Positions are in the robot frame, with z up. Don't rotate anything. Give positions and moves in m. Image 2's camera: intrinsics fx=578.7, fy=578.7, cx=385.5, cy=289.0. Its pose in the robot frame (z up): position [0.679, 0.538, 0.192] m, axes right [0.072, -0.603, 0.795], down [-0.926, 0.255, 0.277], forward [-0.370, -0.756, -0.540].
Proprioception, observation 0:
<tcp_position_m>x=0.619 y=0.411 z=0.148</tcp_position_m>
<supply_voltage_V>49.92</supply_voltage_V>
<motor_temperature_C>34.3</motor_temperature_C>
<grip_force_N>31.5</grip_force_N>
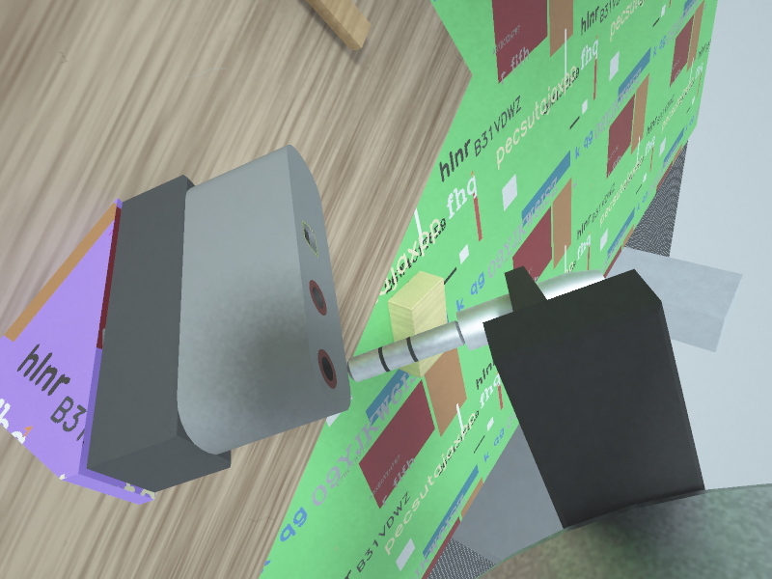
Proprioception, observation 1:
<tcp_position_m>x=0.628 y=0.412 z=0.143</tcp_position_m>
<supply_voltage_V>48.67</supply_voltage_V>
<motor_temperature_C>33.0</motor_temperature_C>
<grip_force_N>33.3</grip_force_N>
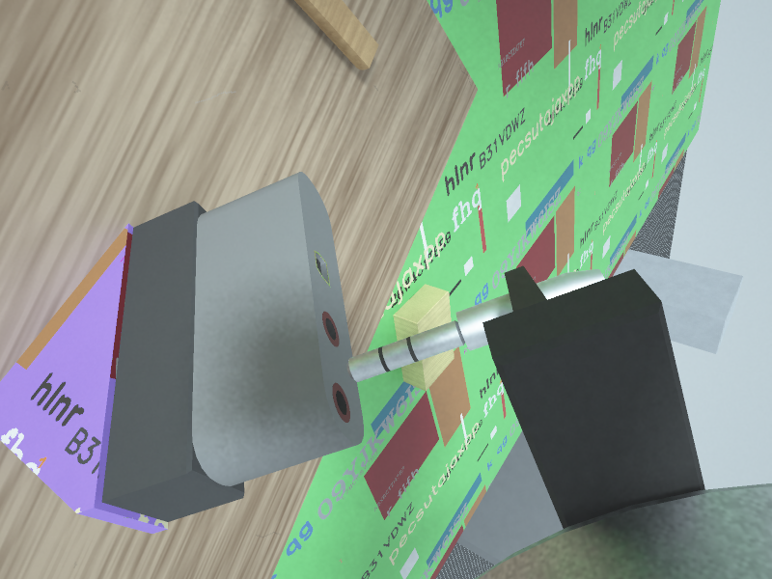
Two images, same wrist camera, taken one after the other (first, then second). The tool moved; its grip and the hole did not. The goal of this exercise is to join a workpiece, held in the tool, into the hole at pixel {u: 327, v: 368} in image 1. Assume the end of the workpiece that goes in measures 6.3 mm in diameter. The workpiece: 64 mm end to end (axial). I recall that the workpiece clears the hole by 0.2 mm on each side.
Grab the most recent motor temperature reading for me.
33.0 C
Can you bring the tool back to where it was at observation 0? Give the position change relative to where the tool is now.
x=-0.009 y=-0.001 z=0.005
